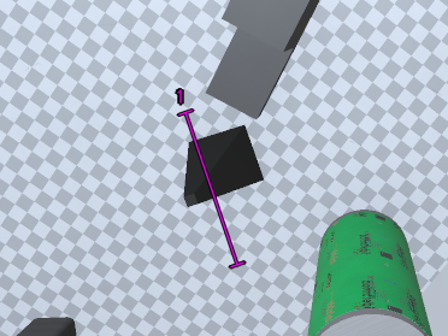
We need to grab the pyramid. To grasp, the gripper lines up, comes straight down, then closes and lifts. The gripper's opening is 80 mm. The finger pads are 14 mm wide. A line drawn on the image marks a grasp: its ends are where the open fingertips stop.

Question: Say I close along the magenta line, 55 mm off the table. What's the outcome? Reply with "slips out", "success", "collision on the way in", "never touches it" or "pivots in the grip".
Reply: success
